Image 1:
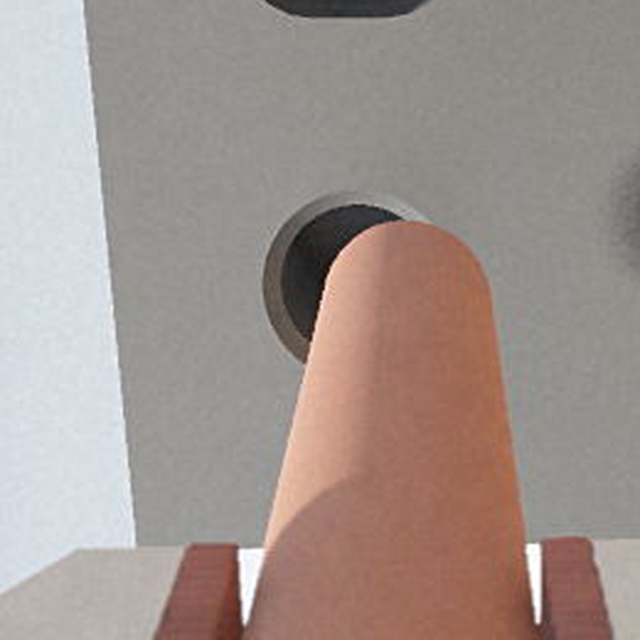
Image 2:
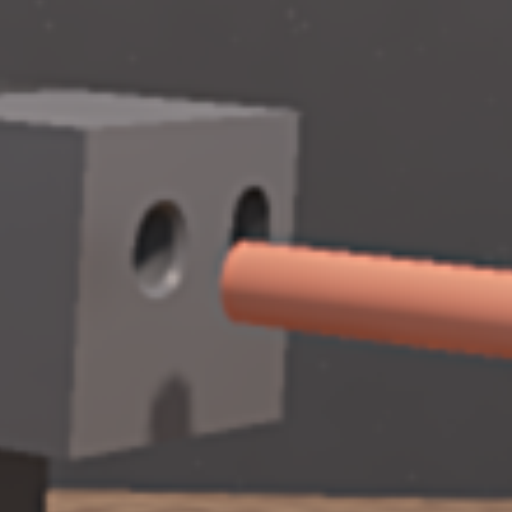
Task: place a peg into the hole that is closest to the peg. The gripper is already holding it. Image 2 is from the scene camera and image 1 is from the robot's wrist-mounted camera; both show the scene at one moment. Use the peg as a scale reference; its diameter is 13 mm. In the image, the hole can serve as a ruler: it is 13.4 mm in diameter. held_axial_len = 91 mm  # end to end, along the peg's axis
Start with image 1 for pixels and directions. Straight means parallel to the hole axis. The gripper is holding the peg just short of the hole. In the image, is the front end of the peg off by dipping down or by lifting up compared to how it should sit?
down

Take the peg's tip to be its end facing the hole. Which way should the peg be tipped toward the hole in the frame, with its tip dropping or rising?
rising

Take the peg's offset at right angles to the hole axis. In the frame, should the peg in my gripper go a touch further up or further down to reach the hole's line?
down

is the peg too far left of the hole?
no

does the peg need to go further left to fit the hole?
yes

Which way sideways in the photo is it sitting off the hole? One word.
right
